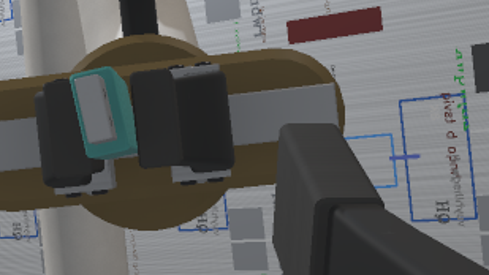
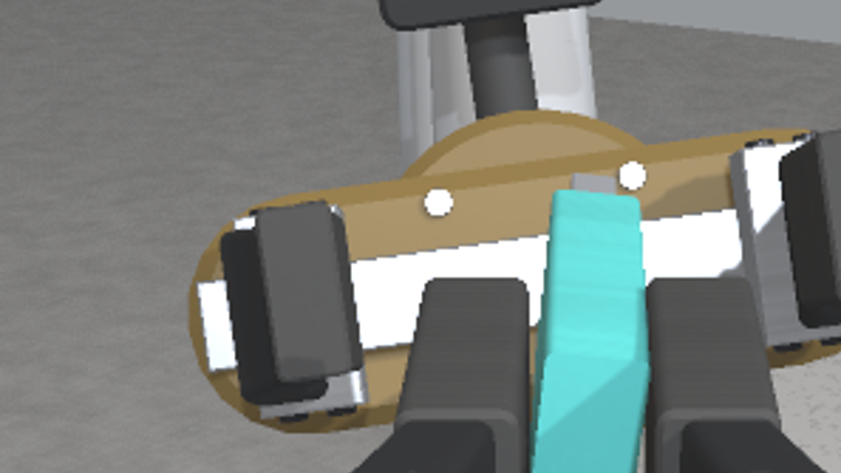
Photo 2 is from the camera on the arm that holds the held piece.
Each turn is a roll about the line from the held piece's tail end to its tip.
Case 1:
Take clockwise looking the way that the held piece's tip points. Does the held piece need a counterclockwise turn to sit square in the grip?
Yes
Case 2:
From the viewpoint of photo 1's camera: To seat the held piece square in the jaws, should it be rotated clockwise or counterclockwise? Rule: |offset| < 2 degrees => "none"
Clockwise
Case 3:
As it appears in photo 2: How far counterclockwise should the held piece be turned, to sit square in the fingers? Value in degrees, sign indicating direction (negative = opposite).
6
